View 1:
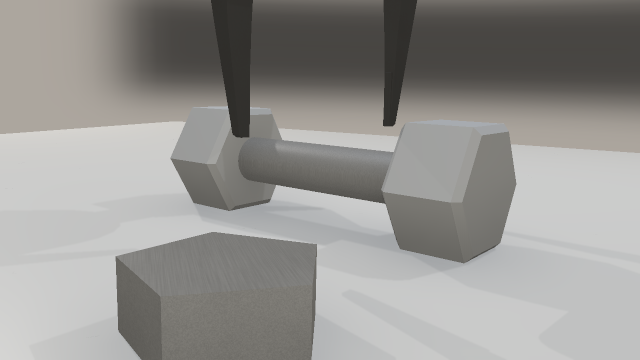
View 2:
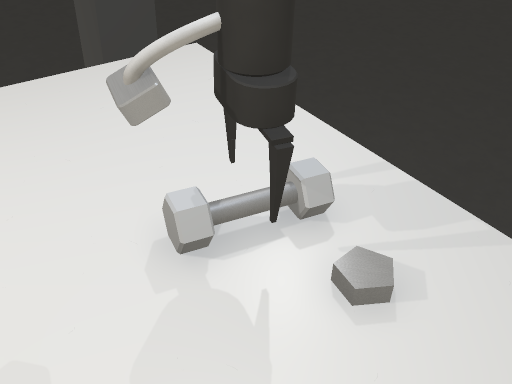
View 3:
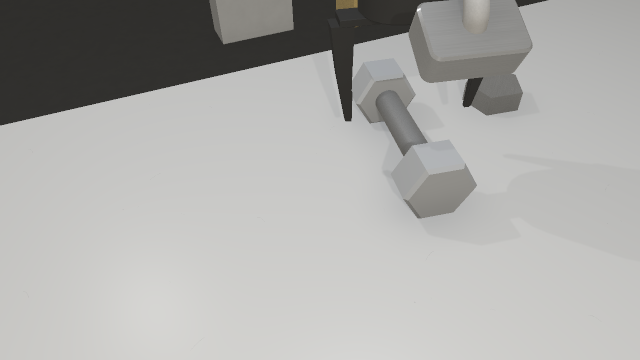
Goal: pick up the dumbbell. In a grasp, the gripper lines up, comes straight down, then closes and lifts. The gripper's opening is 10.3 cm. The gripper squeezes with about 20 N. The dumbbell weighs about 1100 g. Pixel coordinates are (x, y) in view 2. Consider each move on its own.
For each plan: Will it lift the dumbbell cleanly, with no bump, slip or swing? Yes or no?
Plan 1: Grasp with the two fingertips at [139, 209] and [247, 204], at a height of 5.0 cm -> No
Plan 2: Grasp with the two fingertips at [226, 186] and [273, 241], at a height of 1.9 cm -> Yes
